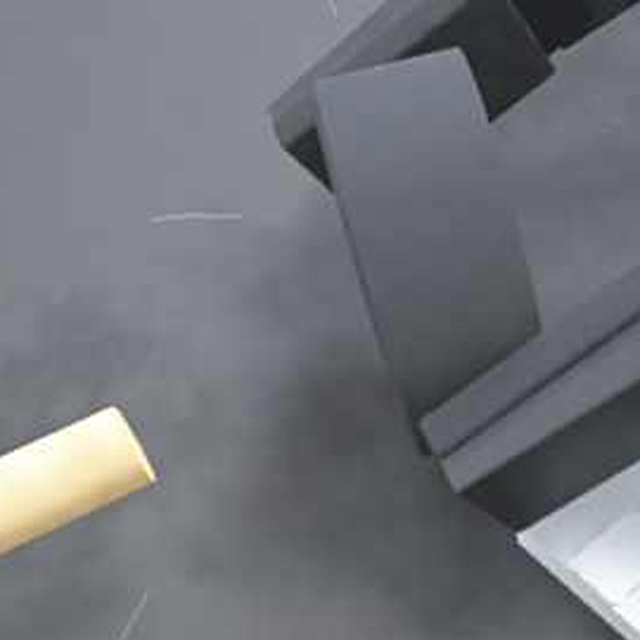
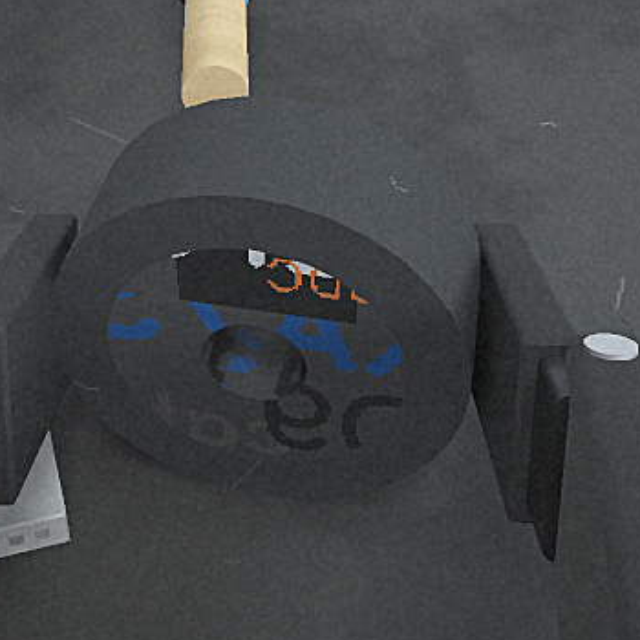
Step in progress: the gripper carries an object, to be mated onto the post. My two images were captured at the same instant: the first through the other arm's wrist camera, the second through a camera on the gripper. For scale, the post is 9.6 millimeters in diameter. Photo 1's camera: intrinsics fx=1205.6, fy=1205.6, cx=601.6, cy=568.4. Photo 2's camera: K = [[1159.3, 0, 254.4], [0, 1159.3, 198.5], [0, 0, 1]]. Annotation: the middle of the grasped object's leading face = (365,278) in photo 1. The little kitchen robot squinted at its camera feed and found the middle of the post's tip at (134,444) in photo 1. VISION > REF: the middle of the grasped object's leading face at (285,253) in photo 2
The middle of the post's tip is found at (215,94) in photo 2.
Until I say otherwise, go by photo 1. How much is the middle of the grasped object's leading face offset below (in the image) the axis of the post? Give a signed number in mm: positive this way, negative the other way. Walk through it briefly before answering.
Leading end at (365,278), post at (134,444)
Gap along the axis ≈ 33.8 mm
Pushed straight on, it lands at (111,393)
Its miss has a component of 56.0 px up in the image
Scale that way ≈ 8.78 px/mm
Offset = 56.0 / 8.78 = 6.4 mm
Answer: -6.4
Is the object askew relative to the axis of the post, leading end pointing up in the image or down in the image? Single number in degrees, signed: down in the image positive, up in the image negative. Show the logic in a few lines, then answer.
Leading end at (365,278)
10 mm back along its center line: (443,259)
If it were straight, that would be at (437,246)
The difference has a component of 14.2 px down in the image
At about 8.22 px/mm, that's 14.2 / 8.22 = 1.7 mm
Its rear end leans asin(1.7 / 10) = 10° that way, so its leading end points up in the image
Answer: -10
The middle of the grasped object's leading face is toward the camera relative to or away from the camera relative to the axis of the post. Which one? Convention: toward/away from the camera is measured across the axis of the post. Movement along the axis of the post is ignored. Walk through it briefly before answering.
Photo 1: leading end at (365,278), post at (134,444)
Photo 2: leading end at (285,253), post at (215,94)
Let g be the gap along the axis, d the offset away from photo 1's camera, and s the offset downward in photo 1
s ≈ -6.4 mm
In photo 1 it looks 34.2 mm out along the axis: 1.0 g + 0.09 d = 34.2
In photo 2 it looks 8.5 mm across the axis (right is positive): 0.68 d - 0.73 s = 8.5
Solving: g = 33.7 mm, d = 5.6 mm
Answer: Away
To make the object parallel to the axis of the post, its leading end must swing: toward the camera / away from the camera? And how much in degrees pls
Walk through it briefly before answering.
If it were straight, the object would be seen about 97° from end-on
It's seen about 88° from end-on
Its rear end leans 97 - 88 = 9° toward the camera, so its leading end points away from the camera
Answer: Toward, 9 deg
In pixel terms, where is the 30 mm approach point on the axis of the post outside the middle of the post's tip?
(366,337)
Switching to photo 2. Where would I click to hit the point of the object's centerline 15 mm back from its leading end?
(259,342)
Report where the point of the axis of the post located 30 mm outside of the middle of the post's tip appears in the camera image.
(214,233)
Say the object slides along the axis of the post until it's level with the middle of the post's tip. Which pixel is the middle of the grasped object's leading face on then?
(274,93)
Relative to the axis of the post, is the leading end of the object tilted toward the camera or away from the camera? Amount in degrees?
Away, 1 deg
